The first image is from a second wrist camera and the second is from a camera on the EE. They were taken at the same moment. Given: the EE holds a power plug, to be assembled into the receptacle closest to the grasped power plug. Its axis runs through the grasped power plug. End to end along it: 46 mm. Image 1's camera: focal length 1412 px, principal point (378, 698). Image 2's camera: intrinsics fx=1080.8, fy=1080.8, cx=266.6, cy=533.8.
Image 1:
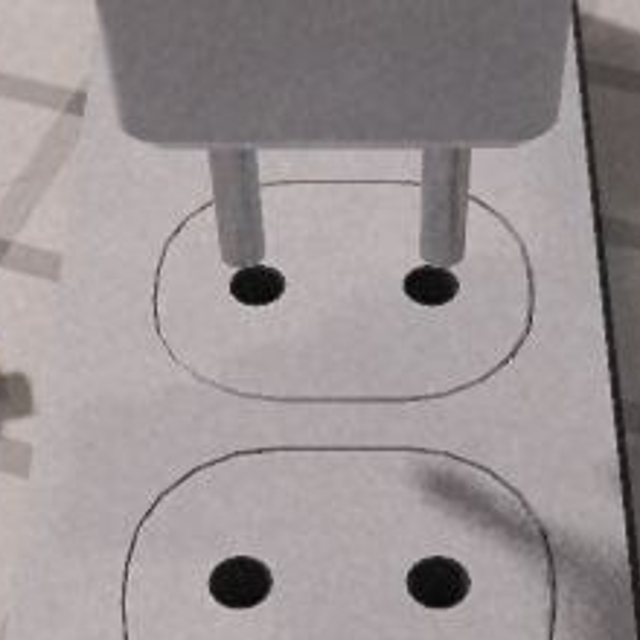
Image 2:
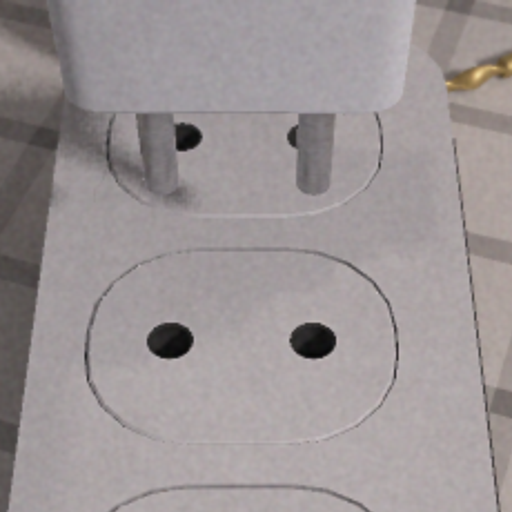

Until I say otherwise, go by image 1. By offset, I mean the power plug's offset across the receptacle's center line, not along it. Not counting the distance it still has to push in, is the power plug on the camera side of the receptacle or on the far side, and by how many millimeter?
On the camera side, 12 mm.

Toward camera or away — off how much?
12 mm toward the camera.

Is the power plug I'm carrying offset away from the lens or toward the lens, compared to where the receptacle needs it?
It's offset toward the lens.

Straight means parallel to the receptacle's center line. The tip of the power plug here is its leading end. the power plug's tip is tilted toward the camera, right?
yes
